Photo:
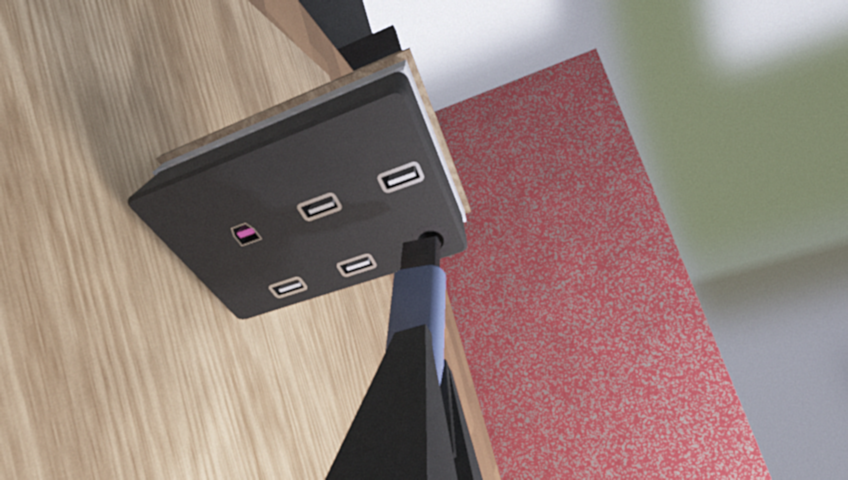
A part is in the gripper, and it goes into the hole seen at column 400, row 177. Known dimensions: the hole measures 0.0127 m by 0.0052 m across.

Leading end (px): (421, 242)
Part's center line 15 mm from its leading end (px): (418, 282)
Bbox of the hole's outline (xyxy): [380, 164, 420, 190]
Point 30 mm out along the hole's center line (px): (397, 226)
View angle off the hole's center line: 27°
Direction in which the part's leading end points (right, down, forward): [0.05, -0.81, 0.58]
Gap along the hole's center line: 16.1 mm
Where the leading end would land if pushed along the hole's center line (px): (421, 216)
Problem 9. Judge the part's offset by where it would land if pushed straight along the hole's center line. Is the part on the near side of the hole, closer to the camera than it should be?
No
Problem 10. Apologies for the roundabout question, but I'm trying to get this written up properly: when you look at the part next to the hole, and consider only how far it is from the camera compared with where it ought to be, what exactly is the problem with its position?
It's too far from the camera
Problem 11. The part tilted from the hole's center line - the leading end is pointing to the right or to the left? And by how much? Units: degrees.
3° right
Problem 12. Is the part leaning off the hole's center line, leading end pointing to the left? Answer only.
No
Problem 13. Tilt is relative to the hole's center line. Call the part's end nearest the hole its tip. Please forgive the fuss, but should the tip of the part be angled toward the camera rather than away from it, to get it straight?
No
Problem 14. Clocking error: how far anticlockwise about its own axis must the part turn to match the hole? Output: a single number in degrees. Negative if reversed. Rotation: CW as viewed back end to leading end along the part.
0
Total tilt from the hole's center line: 19°
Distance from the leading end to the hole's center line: 17.2 mm
